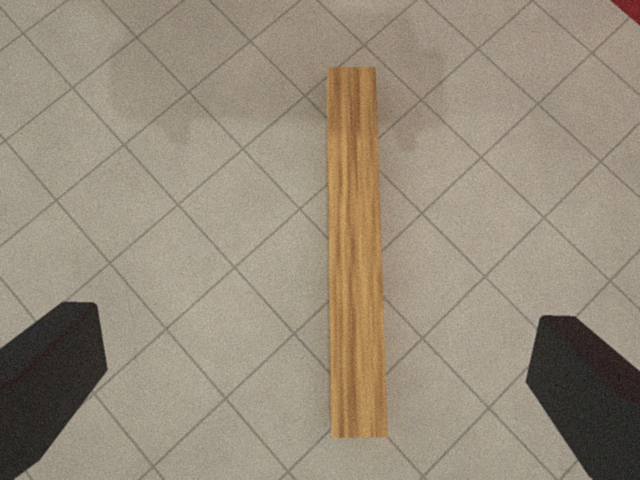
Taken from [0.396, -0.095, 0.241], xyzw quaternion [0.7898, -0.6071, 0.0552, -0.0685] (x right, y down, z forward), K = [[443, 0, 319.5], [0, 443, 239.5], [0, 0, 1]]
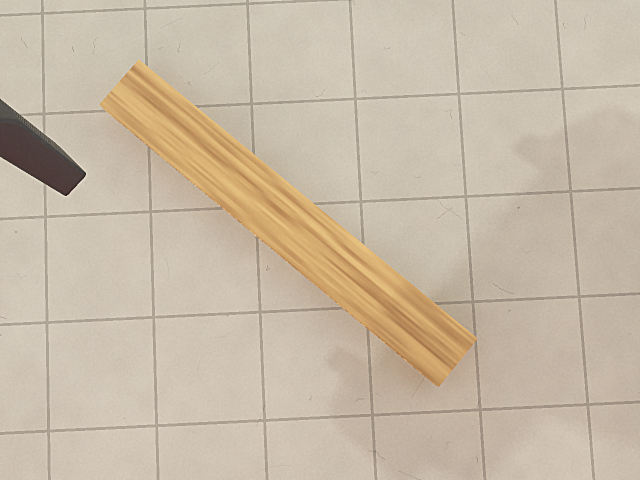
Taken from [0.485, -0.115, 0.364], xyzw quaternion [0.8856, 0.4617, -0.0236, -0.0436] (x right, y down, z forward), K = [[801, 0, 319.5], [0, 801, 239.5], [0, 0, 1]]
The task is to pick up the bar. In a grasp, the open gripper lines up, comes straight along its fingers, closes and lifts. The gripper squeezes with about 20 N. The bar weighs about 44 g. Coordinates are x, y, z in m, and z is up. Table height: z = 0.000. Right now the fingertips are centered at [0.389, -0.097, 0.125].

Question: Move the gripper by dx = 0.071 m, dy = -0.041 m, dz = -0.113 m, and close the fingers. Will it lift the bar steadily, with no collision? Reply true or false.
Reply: true
